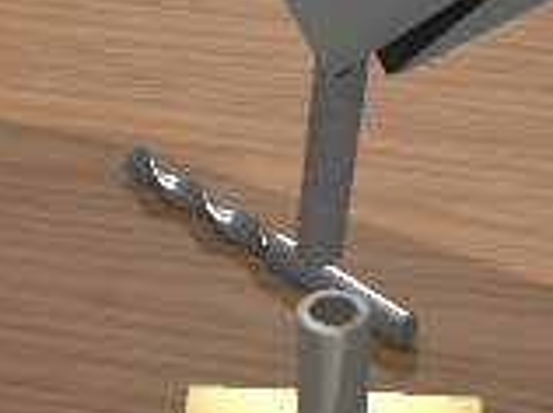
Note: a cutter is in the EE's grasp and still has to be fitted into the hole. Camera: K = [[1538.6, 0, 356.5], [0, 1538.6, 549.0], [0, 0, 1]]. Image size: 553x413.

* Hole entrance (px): (333, 310)
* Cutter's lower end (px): (318, 255)
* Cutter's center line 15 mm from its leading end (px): (329, 166)
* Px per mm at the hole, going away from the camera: 4.2
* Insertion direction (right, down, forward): [-0.03, 0.70, 0.72]
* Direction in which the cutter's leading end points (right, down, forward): [-0.12, 0.65, 0.75]
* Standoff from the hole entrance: 8.8 mm
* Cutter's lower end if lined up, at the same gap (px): (334, 259)
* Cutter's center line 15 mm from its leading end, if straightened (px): (319, 162)
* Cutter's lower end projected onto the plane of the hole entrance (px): (317, 305)
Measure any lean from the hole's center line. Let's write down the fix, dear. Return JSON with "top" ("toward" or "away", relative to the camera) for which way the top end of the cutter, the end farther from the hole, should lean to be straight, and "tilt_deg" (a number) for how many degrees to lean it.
{"top": "away", "tilt_deg": 4}
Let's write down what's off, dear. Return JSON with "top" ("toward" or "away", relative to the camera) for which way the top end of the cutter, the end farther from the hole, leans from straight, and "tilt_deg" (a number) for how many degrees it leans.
{"top": "toward", "tilt_deg": 4}
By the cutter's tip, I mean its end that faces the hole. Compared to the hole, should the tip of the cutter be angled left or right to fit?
Right.
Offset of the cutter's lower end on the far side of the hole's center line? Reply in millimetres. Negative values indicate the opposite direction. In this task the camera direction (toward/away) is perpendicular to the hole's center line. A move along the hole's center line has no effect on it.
+1.0
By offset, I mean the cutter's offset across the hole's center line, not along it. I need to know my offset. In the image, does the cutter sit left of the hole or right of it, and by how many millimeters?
Left of it, 2.4 mm
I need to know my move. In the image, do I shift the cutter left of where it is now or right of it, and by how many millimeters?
Right of it, 2.4 mm
